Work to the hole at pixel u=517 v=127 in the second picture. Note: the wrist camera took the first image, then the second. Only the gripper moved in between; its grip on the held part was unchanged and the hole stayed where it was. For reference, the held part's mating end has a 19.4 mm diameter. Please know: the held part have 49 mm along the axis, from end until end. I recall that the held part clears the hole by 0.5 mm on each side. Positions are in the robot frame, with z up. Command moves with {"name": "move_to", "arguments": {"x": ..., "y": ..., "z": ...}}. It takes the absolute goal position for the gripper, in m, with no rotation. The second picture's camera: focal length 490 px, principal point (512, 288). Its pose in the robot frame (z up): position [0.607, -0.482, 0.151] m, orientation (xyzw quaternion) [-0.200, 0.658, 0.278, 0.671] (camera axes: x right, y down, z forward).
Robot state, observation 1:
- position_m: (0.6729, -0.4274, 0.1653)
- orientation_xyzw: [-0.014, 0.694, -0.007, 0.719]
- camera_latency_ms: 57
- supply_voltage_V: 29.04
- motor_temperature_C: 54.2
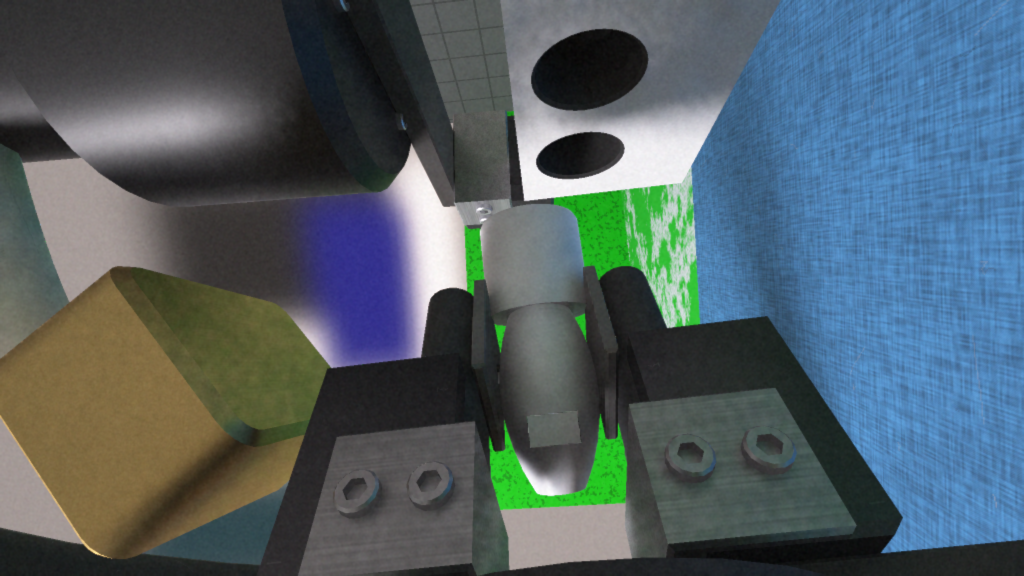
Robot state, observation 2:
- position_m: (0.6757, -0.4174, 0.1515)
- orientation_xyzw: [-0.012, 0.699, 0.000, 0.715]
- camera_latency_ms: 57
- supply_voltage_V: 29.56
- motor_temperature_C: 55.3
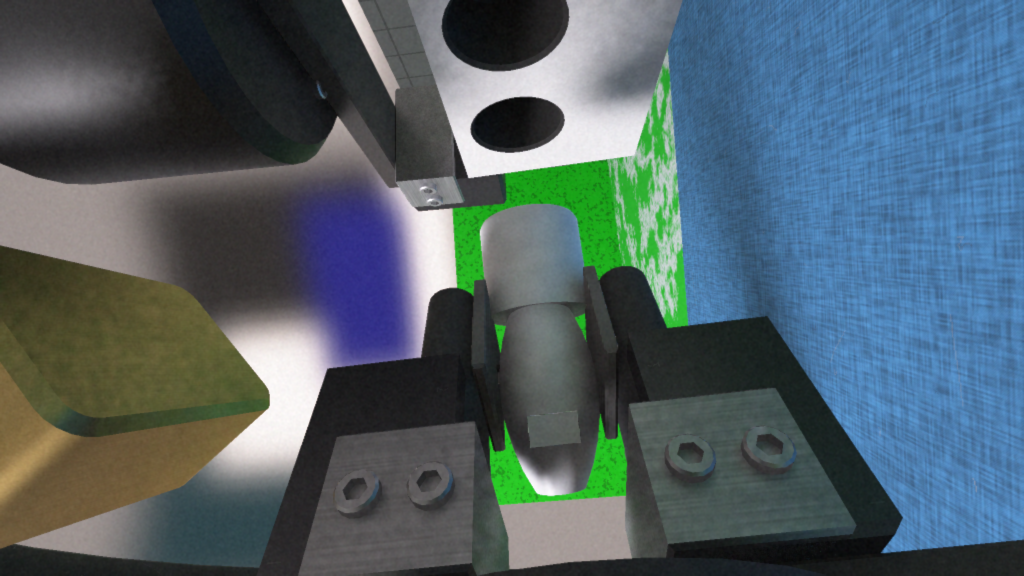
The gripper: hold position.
{"name": "move_to", "arguments": {"x": 0.6757, "y": -0.4174, "z": 0.1515}}

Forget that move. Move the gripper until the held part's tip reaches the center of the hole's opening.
{"name": "move_to", "arguments": {"x": 0.7043, "y": -0.4260, "z": 0.1519}}
